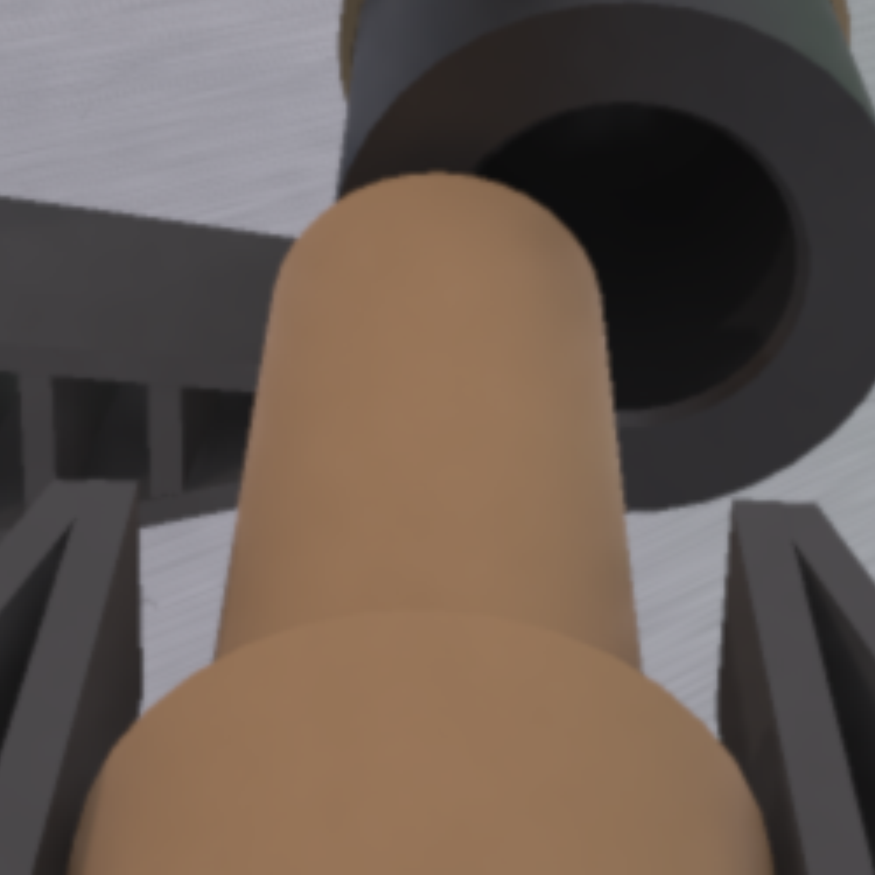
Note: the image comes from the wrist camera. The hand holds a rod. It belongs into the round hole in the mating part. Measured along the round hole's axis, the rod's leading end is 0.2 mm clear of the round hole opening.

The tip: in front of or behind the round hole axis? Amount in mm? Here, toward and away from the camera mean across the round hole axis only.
1.4 mm behind
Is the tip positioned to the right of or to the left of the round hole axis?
left
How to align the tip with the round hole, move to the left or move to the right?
right
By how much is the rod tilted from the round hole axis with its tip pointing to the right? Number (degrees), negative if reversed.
0
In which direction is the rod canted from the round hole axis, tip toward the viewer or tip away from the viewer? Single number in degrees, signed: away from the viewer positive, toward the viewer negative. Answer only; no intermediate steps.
0
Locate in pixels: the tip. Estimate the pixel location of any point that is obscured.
(437, 297)
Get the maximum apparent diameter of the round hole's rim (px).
353
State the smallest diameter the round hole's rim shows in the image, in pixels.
305
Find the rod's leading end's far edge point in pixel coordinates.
(443, 406)
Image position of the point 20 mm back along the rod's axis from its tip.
(430, 545)
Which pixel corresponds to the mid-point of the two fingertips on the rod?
(431, 598)
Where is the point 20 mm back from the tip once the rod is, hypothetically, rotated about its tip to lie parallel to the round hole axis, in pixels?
(428, 543)
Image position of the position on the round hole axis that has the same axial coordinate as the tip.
(621, 271)
